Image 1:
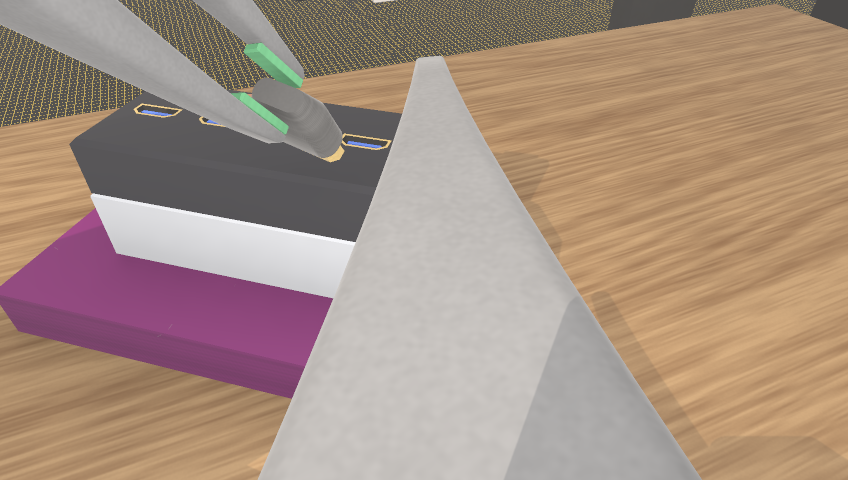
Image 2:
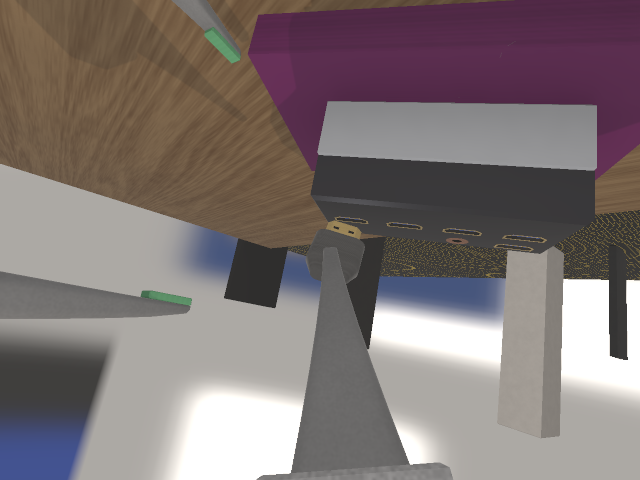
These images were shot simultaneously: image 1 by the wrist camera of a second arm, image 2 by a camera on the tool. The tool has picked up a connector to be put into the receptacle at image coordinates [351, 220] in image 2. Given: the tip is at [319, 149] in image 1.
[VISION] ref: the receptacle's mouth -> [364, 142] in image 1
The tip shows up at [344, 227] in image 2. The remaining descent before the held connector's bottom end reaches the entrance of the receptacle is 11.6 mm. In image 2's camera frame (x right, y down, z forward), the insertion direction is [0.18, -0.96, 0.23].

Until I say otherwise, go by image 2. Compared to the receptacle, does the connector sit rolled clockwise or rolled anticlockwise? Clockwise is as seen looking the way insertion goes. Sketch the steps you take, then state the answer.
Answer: Across its tip, its midline runs from [328, 222] to [361, 232]
Matched to the receptacle, that would run from [328, 225] to [361, 229]
So it's rolled about 14° clockwise
Answer: Clockwise
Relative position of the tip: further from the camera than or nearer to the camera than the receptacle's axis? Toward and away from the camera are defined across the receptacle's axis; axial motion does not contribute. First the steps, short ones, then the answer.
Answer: Image 2: tip at [344, 227], receptacle at [351, 220]
Image 1: tip at [319, 149], receptacle at [364, 142]
Let g be the gap along the axis, d the offset away from image 2's camera, and s the offset to the right in image 2
s ≈ -2.2 mm
In image 2 it looks 3.5 mm out along the axis: 0.96 g + 0.3 d = 3.5
In image 1 it looks -12.3 mm across the axis (right is positive): 0.55 d - 0.83 s = -12.3
Solving: g = 11.7 mm, d = -25.7 mm
Answer: Nearer
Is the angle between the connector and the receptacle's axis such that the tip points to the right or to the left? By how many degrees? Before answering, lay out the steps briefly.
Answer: Tip at [344, 227]
10 mm back along its center line: [339, 243]
If it were straight, that would be at [340, 251]
The difference has a component of 2.5 px to the left
At about 2.52 px/mm, that's 2.5 / 2.52 = 1.0 mm
Its back end leans asin(1.0 / 10) = 6° that way, so its tip points to the right
Answer: Right, 6 degrees
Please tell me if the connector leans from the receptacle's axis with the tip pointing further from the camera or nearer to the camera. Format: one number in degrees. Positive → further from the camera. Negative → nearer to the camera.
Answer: 34
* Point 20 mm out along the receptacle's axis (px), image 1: [359, 83]
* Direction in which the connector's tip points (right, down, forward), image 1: [0.14, 0.29, 0.95]
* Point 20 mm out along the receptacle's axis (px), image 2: [344, 259]
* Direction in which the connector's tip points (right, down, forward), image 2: [0.26, -0.64, 0.72]
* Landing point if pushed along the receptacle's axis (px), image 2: [349, 201]
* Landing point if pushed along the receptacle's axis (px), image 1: [323, 184]
